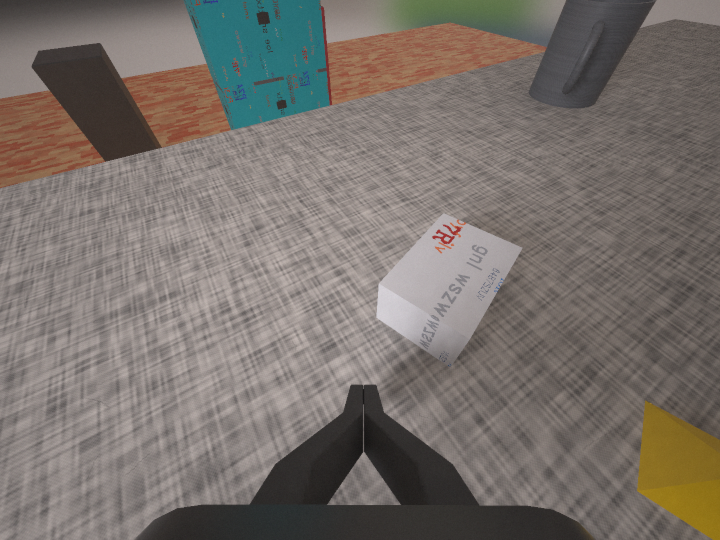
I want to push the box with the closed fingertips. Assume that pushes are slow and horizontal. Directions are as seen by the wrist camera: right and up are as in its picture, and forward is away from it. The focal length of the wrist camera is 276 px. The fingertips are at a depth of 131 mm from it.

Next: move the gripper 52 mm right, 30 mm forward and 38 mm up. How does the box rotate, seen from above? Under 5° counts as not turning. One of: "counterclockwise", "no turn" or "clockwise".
counterclockwise
